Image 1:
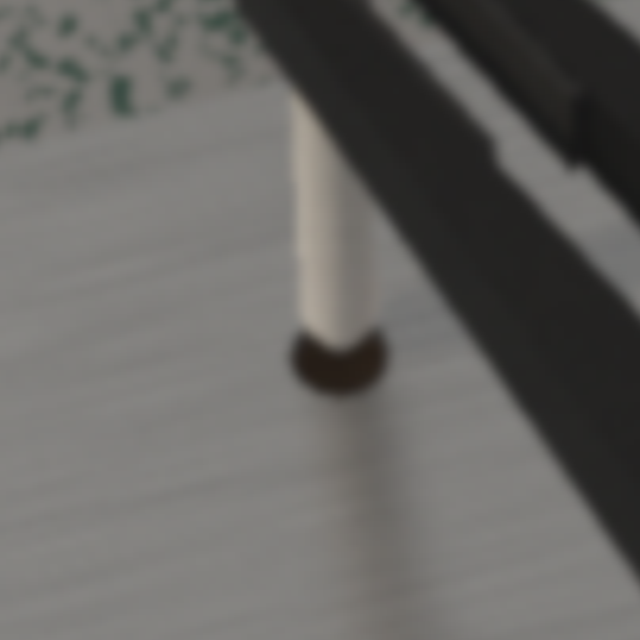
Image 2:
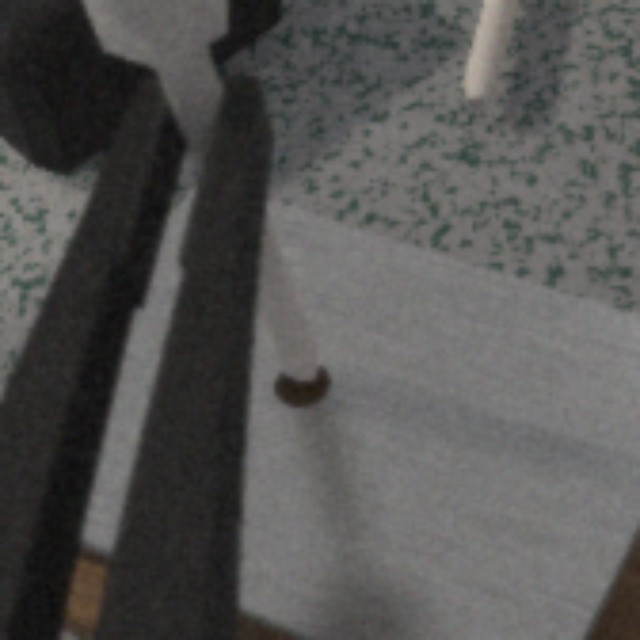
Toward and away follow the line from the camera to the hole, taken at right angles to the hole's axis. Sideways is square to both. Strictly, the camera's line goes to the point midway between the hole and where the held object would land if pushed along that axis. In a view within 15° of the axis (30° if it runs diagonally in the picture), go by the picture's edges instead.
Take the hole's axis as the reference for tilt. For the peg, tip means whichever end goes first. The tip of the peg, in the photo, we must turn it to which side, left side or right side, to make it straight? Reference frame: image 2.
left
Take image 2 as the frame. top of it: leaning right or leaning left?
left
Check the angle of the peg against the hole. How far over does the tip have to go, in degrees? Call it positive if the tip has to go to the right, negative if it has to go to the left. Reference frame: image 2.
-3°
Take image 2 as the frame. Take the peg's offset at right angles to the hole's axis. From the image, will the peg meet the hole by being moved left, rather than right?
Yes
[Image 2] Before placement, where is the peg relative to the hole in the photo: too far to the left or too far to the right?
It's too far to the right.
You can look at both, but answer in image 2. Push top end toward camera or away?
away
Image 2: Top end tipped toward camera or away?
toward
